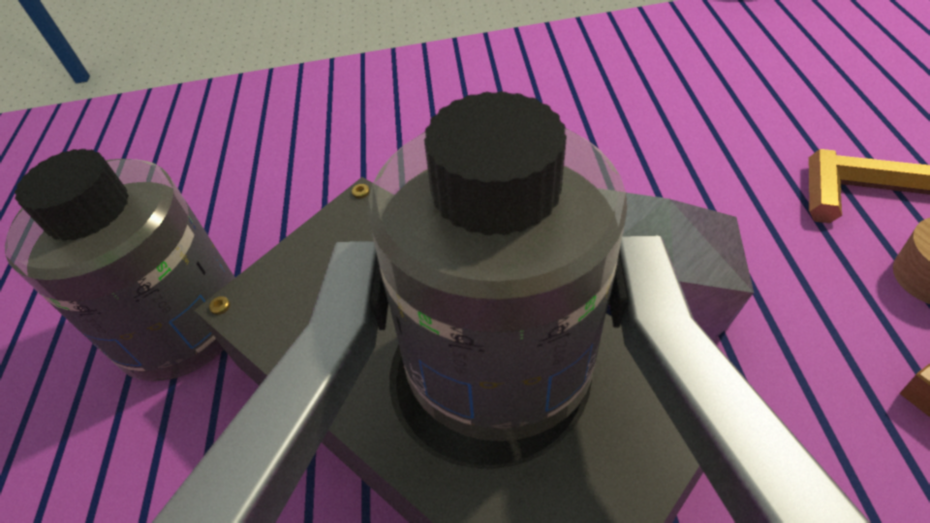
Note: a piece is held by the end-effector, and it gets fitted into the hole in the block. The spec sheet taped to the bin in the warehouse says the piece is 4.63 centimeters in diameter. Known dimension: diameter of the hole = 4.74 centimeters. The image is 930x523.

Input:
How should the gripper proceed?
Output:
Swing the piece's tail end 4° to the left, pivoting on its lower end. Move the piece 3.0 mm to the left and 2.1 mm nearer to the camera. Then slide it straight in.
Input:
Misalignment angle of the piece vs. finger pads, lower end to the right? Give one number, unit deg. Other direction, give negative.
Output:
0
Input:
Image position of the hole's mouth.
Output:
(488, 369)
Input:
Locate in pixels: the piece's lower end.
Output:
(498, 355)
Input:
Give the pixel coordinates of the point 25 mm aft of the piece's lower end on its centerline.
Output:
(497, 295)
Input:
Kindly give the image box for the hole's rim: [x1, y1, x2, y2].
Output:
[395, 293, 585, 462]
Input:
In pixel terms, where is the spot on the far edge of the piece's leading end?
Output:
(487, 288)
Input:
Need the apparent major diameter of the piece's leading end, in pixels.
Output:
171
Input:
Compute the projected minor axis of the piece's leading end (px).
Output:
147
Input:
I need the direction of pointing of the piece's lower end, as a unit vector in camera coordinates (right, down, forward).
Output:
[0.05, 0.64, 0.77]
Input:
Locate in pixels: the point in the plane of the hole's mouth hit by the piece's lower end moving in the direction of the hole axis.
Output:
(499, 360)
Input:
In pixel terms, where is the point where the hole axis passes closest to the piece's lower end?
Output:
(487, 364)
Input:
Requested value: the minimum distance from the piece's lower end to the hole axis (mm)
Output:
3.6
